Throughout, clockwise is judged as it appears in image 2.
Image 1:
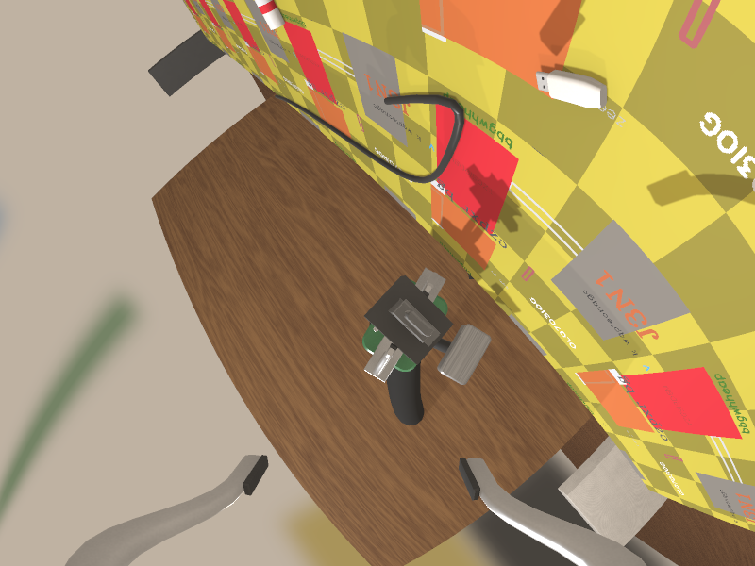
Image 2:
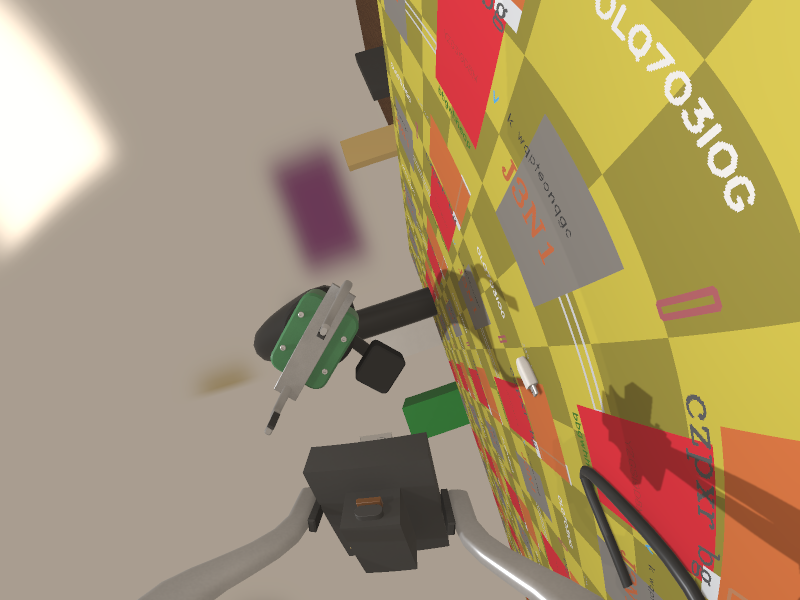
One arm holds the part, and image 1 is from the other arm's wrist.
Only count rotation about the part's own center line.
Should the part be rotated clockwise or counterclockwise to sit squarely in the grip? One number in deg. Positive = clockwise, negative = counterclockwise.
+11.8
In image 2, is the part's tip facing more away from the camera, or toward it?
Away
